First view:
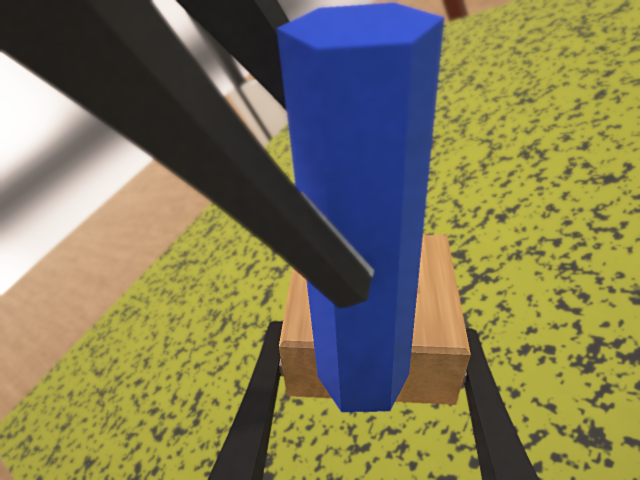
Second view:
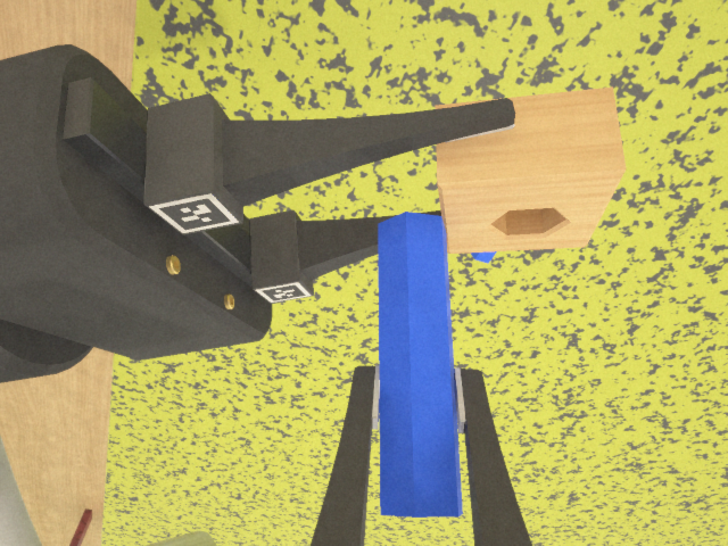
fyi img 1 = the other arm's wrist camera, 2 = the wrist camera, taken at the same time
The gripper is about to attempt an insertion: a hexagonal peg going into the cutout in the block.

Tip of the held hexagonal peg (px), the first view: (363, 375)
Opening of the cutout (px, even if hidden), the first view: (382, 277)
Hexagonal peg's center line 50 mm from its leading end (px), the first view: (361, 178)
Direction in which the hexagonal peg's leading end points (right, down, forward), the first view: [0.07, 0.77, 0.64]
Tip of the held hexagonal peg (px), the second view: (412, 228)
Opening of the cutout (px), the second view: (528, 224)
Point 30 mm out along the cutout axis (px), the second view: (537, 333)
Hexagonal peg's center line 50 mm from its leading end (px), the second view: (419, 416)
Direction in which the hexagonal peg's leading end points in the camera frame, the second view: [0.00, -0.93, 0.36]
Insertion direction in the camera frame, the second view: [0.02, -0.94, 0.33]
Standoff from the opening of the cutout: 1.1 mm
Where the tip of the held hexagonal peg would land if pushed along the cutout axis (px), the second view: (412, 224)
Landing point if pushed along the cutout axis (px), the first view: (363, 378)
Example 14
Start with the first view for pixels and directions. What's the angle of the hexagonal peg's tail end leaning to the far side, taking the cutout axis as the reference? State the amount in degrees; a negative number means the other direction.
1
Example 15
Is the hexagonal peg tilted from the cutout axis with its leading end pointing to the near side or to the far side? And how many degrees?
Near side, 1°
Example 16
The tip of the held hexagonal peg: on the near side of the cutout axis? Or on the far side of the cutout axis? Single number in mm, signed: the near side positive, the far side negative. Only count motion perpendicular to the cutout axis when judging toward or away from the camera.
31.1
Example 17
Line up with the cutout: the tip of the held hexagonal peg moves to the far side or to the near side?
Far side
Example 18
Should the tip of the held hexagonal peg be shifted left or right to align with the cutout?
Right
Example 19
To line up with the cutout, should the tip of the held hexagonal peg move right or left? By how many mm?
Right, 3.1 mm
